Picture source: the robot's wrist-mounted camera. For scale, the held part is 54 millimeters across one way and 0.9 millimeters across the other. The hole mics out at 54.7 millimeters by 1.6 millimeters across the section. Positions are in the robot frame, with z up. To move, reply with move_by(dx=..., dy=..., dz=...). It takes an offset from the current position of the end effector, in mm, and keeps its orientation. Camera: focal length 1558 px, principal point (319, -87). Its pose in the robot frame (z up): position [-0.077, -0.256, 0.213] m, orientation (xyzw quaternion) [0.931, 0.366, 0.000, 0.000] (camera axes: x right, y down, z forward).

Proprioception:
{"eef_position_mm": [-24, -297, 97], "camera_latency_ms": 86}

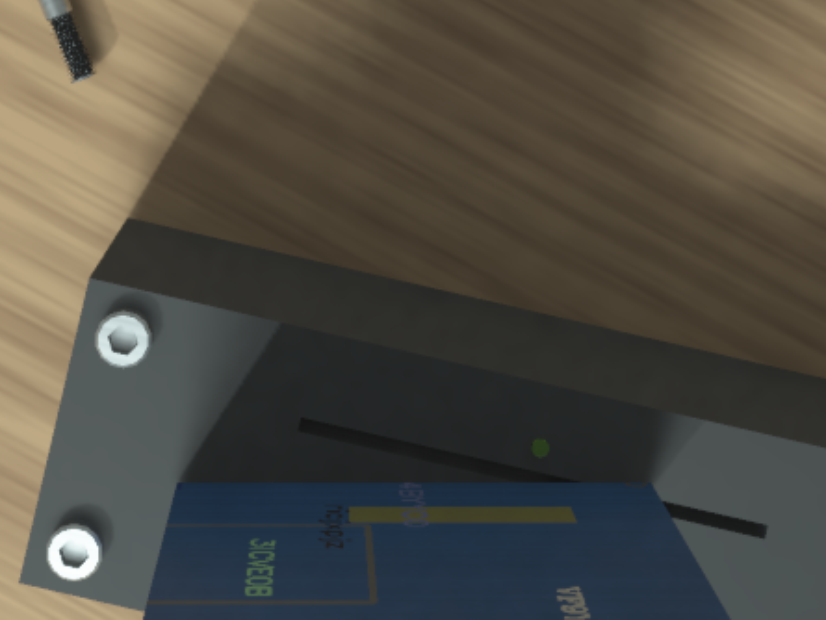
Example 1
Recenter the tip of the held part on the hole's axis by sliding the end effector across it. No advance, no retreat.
move_by(dx=9, dy=10, dz=0)
